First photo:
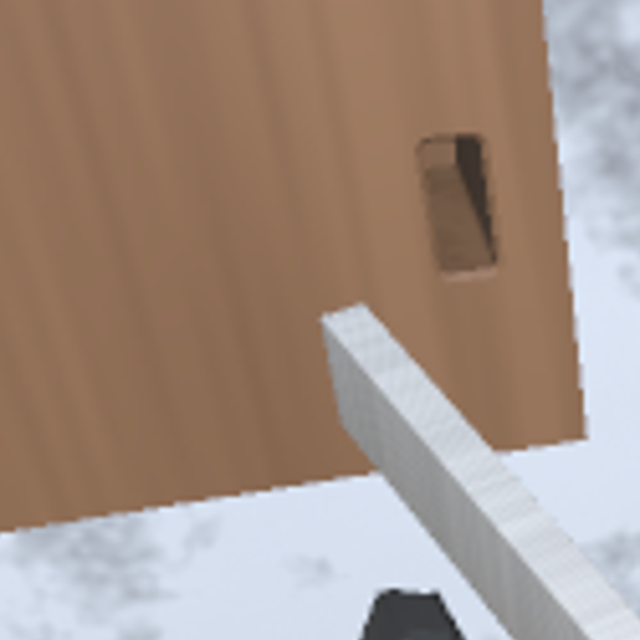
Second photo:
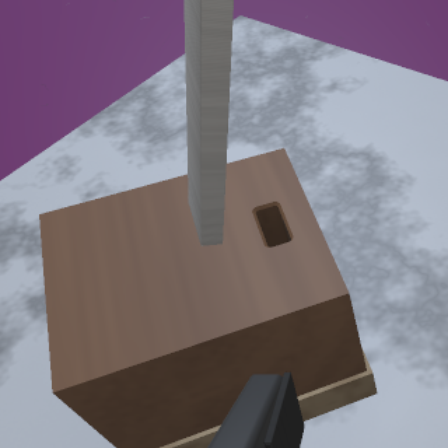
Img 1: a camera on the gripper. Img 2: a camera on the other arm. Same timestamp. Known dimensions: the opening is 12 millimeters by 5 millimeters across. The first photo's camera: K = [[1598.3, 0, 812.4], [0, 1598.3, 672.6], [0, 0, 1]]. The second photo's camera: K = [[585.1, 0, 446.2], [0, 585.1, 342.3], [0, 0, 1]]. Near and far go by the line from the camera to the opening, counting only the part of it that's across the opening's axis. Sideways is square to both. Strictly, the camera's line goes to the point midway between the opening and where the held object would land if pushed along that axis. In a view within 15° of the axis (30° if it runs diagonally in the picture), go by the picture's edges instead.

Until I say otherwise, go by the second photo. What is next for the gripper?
Swing the held rectangular piece's rear end 17° to the left and 9° away from the viewer, pivoting on its tip. Move the held rectangular piece 12 mm to the right and 7 mm away from the viewer. Then slide it straight in.
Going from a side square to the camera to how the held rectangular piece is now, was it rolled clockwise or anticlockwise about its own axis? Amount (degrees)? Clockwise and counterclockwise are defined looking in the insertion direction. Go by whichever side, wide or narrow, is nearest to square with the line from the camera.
Anticlockwise, 12°
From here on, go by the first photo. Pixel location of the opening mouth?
(461, 209)
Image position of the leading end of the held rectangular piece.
(350, 363)
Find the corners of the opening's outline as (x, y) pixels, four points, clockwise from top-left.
(421, 145), (480, 138), (498, 270), (442, 277)
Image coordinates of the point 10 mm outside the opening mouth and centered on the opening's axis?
(478, 255)
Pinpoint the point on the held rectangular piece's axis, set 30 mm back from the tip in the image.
(523, 570)
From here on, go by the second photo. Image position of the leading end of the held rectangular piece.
(205, 224)
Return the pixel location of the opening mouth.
(272, 223)
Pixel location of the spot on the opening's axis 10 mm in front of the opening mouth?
(259, 187)
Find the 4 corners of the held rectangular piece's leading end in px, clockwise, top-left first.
(188, 203), (209, 202), (223, 245), (201, 247)
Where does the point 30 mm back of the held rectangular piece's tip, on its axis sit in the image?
(206, 84)
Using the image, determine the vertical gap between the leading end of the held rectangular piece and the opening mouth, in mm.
11 mm
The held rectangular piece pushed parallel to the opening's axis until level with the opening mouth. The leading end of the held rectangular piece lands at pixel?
(224, 264)
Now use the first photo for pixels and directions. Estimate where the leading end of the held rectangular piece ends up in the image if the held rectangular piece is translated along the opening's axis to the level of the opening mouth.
(339, 305)
